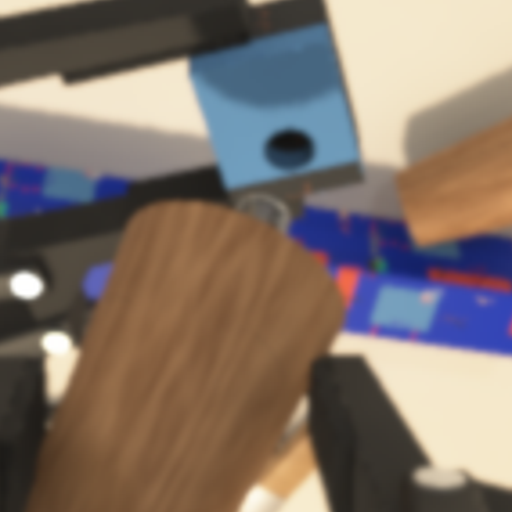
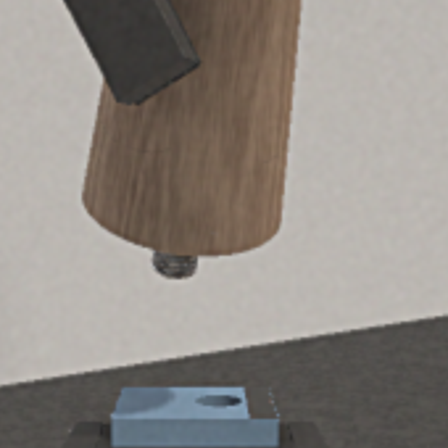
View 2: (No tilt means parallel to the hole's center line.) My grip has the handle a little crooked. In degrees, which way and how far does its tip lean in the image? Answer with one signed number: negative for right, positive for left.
7.7°
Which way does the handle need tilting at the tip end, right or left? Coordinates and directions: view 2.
Right
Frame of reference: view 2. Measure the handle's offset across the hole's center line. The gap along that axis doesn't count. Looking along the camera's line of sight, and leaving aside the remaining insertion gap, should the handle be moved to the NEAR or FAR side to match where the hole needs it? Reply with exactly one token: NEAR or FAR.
FAR
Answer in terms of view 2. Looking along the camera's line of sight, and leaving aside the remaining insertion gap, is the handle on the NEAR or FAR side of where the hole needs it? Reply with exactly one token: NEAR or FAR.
NEAR
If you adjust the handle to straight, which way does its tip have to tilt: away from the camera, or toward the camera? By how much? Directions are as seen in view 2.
Toward the camera, 25.3 degrees
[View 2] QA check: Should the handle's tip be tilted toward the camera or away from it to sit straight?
The tip should be tilted 25.3° toward the camera.
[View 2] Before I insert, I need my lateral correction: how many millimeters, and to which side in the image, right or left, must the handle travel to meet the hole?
7.8 mm, right
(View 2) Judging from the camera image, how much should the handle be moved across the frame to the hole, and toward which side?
7.8 mm toward the right
